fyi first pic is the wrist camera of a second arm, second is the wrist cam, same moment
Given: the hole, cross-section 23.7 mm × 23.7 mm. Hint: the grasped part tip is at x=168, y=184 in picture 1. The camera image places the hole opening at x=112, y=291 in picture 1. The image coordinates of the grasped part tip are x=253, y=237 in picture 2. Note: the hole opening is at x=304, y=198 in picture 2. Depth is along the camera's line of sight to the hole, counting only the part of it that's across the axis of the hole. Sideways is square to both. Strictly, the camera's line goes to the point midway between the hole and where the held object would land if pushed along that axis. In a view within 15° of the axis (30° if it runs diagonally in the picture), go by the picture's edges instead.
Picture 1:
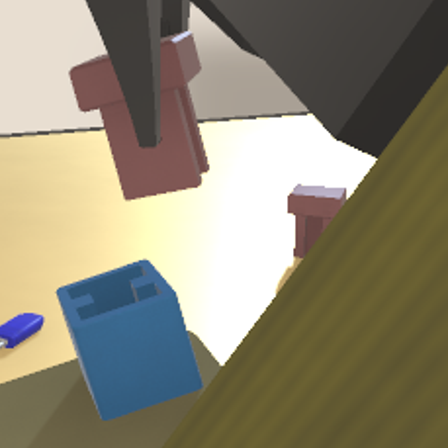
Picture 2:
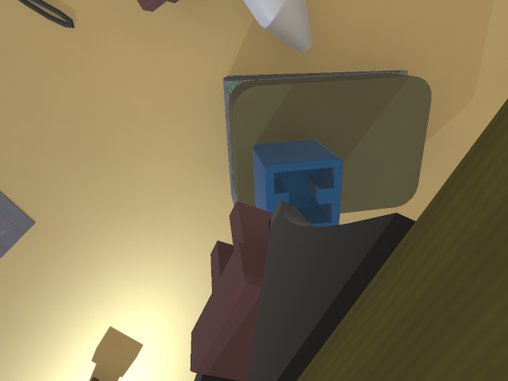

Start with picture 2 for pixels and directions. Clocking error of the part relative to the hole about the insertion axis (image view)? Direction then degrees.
CW 27 deg
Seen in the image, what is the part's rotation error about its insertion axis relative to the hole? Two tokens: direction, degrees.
clockwise 27
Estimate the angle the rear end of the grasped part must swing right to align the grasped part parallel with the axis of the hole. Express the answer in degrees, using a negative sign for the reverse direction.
4
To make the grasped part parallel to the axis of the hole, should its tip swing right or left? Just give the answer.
Left
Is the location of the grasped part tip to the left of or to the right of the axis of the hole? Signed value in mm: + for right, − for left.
-22.1
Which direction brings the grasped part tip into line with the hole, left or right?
Right
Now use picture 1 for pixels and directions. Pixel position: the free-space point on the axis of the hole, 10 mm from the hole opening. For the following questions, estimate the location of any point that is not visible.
x=102, y=260
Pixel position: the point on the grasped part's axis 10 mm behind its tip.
x=159, y=150
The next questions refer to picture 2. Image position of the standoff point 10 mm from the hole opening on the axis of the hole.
x=312, y=209
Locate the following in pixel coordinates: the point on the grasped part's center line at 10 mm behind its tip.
x=258, y=257
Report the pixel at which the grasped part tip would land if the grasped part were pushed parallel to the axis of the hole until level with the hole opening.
x=242, y=204
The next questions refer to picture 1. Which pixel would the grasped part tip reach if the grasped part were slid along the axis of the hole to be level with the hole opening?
x=191, y=264
